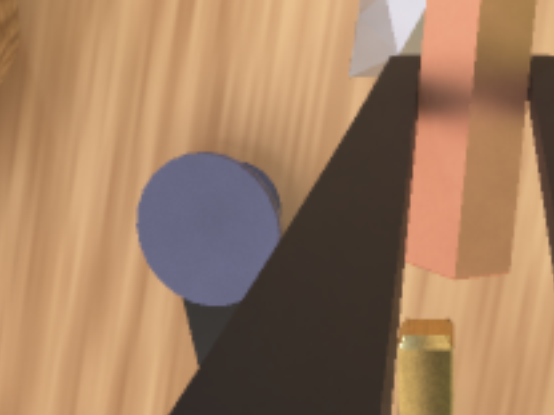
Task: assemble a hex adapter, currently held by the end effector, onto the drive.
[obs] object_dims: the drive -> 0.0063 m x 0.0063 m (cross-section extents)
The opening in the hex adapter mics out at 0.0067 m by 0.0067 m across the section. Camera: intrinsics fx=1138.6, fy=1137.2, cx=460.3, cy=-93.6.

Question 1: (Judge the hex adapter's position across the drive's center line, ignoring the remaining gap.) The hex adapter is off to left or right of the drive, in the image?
Right
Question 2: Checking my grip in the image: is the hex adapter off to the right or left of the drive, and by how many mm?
Right, 3.7 mm
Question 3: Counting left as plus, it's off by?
-3.7 mm
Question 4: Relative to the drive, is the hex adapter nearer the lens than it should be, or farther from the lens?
Farther
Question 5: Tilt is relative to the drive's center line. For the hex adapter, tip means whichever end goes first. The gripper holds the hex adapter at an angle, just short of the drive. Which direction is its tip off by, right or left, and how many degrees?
Left, 5 degrees
